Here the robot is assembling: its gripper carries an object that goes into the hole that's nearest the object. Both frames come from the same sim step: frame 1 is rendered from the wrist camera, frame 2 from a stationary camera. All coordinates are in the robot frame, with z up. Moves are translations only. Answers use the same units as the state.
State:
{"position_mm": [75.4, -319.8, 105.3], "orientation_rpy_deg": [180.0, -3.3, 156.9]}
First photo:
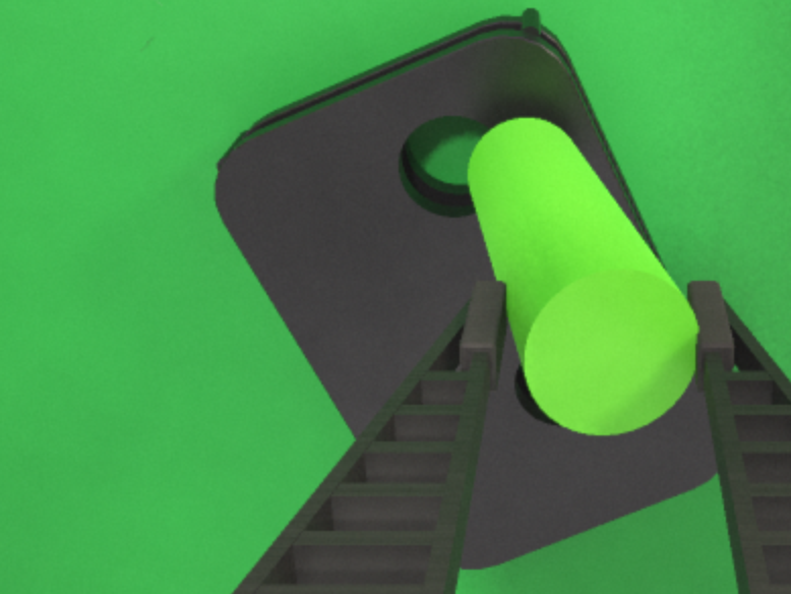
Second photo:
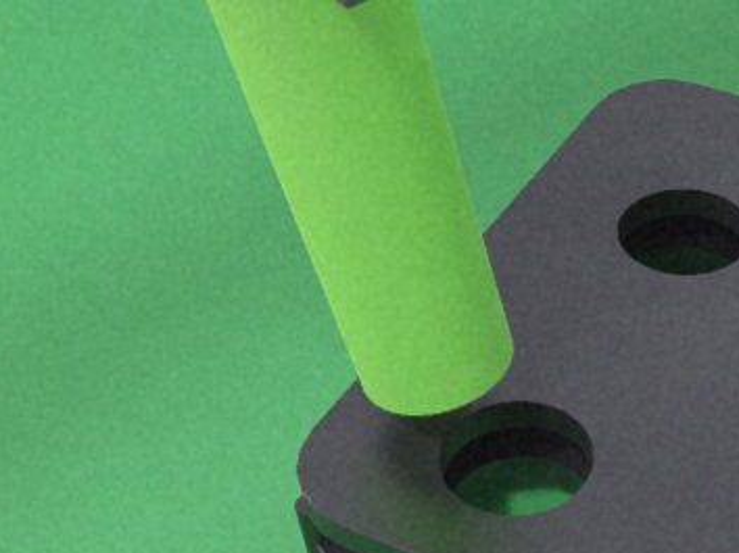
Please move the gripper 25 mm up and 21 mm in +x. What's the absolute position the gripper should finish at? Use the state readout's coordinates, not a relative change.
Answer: [96.4, -319.8, 130.3]

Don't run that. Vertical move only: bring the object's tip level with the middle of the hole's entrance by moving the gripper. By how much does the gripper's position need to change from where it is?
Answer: [0.0, 0.0, -11.3]
